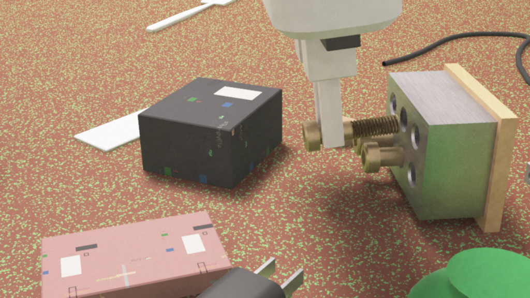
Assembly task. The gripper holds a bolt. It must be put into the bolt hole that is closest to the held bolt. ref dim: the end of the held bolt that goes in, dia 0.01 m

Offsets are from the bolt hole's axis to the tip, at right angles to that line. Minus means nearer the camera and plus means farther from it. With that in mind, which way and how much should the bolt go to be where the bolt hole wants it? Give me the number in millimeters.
-3.5 mm

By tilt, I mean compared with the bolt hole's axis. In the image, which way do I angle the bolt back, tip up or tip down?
Tip down

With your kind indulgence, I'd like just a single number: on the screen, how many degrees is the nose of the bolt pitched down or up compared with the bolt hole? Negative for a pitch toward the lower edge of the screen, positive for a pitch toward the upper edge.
+6°

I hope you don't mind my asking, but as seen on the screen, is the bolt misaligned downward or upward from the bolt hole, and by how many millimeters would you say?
Downward, 2.0 mm
